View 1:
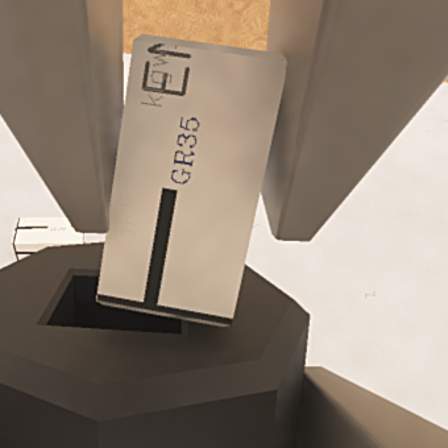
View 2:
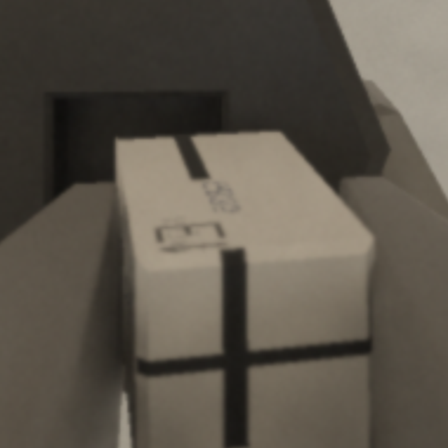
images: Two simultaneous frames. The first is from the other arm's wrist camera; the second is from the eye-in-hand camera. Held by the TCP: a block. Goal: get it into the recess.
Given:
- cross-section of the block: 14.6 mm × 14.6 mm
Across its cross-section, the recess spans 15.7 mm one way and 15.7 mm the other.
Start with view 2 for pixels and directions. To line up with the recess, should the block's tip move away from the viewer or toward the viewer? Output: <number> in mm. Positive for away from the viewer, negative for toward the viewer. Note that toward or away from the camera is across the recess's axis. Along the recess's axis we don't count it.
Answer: -1
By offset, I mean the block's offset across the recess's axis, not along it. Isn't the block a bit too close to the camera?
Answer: No
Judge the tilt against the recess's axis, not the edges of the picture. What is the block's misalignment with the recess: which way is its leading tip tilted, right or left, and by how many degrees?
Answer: Left, 8 degrees
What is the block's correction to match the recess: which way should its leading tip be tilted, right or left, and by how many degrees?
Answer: Right, 8 degrees
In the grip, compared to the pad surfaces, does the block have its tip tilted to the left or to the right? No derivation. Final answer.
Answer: left
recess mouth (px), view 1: [120, 296]
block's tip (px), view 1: [164, 290]
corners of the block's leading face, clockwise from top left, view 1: [117, 261], [215, 279], [223, 326], [102, 304]
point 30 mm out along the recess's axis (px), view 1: [121, 52]
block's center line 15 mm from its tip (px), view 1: [185, 170]
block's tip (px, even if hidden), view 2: [197, 213]
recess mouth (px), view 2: [137, 184]
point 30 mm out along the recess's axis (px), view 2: [99, 344]
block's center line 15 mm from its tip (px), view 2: [224, 280]
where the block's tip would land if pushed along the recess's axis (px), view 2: [198, 205]
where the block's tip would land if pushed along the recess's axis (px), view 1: [163, 306]
